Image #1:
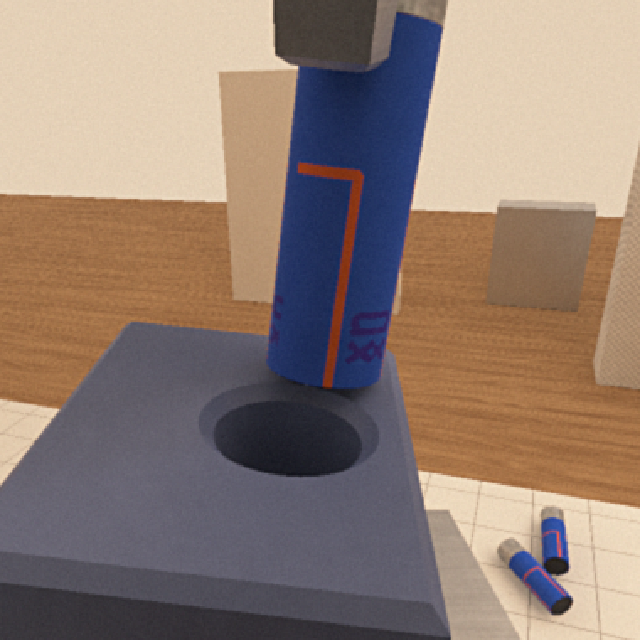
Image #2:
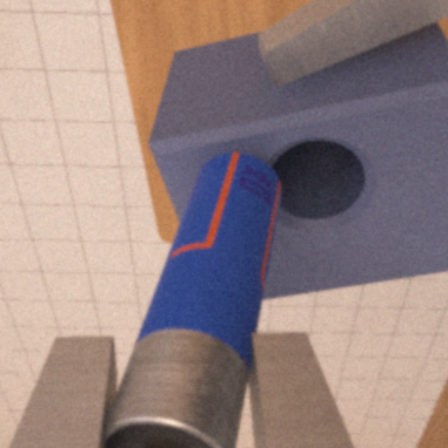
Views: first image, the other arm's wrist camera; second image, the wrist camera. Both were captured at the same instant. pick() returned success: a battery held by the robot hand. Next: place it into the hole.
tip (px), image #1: (322, 369)
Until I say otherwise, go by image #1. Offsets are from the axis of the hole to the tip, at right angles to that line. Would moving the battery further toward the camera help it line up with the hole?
Yes
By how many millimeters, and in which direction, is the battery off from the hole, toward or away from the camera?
13 mm away from the camera
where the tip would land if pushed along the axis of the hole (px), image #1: (322, 376)
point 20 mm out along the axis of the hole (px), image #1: (308, 239)
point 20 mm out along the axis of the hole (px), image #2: (325, 267)
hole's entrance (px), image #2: (317, 187)
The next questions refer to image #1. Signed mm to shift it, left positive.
3 mm
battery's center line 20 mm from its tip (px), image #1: (347, 203)
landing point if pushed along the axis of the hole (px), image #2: (239, 184)
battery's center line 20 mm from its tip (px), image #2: (216, 269)
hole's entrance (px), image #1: (289, 424)
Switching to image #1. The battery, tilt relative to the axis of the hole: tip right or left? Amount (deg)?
1° left
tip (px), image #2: (239, 187)
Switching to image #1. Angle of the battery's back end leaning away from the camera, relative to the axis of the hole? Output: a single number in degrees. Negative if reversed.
7
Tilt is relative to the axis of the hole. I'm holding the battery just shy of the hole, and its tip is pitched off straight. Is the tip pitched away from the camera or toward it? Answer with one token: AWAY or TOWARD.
TOWARD
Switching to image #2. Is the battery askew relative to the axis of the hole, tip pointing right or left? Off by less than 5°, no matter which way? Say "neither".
right
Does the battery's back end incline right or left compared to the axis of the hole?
left
